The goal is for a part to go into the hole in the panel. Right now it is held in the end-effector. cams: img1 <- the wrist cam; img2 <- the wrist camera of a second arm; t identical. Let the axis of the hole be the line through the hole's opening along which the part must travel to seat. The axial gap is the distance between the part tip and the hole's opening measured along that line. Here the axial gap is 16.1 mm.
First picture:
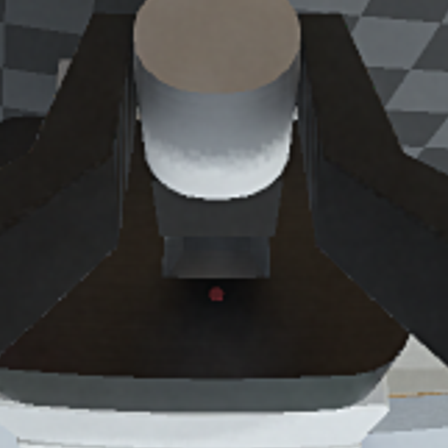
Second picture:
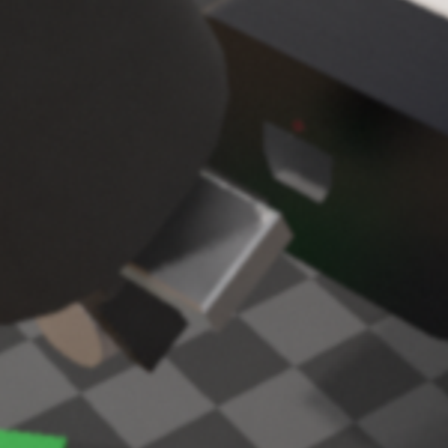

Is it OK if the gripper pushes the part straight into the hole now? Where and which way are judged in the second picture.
Yes. It's lined up and straight, so guide it straight in.
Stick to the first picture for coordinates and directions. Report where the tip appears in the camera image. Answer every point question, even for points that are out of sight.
(217, 201)
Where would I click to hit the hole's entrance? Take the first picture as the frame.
(216, 244)
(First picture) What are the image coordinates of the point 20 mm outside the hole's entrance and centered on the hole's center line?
(216, 190)
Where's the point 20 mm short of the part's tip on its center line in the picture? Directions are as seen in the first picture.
(217, 133)
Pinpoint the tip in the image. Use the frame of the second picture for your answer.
(237, 205)
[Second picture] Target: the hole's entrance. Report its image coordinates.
(297, 164)
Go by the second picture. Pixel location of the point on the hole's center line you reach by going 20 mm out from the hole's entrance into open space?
(222, 216)
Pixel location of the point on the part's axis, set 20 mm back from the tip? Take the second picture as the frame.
(157, 261)
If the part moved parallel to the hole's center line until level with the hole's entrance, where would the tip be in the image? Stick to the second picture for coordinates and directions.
(297, 163)
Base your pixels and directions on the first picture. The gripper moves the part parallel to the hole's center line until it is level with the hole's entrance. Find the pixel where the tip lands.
(217, 244)
